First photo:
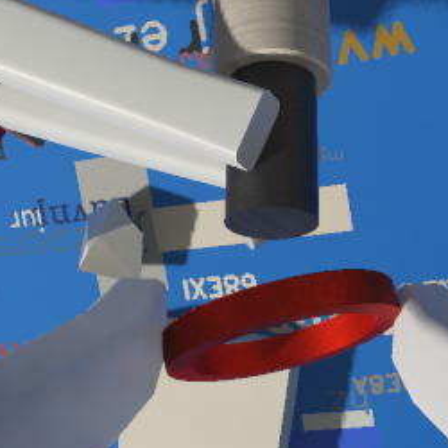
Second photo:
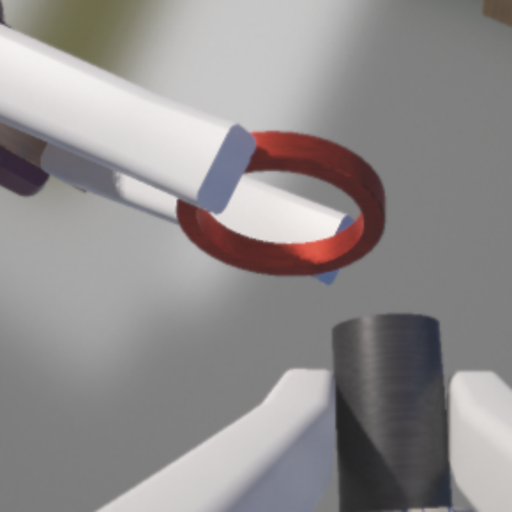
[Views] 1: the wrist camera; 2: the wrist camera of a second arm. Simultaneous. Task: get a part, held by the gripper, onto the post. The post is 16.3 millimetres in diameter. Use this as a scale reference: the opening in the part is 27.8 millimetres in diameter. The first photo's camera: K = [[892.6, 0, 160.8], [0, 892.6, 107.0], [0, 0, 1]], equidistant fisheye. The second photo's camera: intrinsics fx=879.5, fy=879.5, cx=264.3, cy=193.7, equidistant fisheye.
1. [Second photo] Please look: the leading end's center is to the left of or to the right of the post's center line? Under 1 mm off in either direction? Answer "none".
left
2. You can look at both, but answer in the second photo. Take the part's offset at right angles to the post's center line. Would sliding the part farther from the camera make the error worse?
Yes
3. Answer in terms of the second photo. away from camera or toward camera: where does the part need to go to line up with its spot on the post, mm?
toward camera, 6.9 mm
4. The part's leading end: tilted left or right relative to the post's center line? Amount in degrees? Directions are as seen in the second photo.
left, 5 degrees
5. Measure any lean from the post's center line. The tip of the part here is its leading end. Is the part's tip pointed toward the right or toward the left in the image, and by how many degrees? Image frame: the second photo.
Toward the left, 5°
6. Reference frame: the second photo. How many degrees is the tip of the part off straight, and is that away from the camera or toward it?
14°, toward the camera
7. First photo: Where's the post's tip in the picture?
(271, 223)
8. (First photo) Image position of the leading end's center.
(277, 313)
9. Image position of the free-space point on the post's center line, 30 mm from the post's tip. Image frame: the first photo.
(268, 397)
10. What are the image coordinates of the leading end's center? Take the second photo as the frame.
(279, 222)
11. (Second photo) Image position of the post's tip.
(385, 327)
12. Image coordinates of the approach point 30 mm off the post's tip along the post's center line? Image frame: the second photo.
(372, 147)
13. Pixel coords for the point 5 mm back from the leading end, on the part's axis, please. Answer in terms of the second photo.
(282, 198)
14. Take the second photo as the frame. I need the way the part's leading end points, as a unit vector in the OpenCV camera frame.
[-0.08, 0.80, -0.59]
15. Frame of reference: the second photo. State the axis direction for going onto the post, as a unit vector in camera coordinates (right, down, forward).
[0.02, 0.92, -0.39]
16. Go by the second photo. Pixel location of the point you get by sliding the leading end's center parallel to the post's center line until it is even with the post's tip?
(283, 343)
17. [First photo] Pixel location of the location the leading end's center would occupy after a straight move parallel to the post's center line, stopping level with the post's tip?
(278, 184)
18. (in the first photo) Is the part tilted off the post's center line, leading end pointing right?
no
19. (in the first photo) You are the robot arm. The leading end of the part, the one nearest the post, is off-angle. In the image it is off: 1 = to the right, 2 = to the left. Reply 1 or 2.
2
